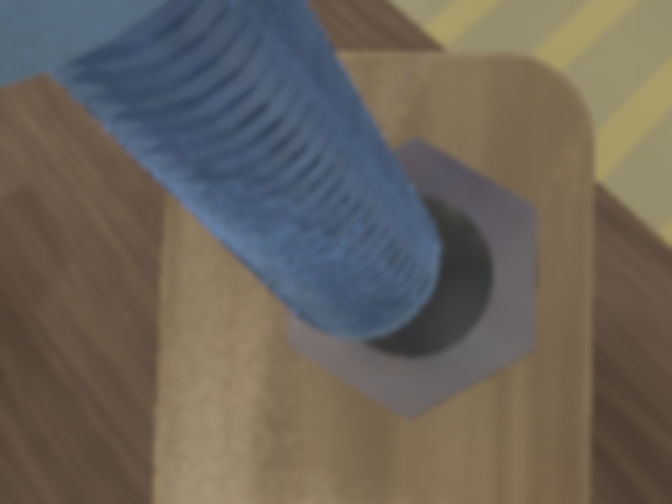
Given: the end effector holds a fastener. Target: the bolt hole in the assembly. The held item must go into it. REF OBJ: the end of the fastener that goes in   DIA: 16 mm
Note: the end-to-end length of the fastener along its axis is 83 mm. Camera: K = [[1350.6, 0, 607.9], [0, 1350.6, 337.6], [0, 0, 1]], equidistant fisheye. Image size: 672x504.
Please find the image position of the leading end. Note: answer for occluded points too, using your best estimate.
(361, 263)

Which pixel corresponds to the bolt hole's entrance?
(411, 275)

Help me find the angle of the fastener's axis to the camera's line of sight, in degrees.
23

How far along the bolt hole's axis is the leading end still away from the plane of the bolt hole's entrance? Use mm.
Can't tell exactly when looking along the axis: about 6 to 21 mm. A side view would help.

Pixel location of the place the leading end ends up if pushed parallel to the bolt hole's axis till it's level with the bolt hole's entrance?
(377, 277)

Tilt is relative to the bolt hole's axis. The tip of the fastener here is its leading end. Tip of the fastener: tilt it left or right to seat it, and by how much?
Left by 5°

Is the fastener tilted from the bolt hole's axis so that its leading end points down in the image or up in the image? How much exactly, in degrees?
10 degrees down

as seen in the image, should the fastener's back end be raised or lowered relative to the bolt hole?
it should be lowered.

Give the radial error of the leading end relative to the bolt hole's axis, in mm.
3.5
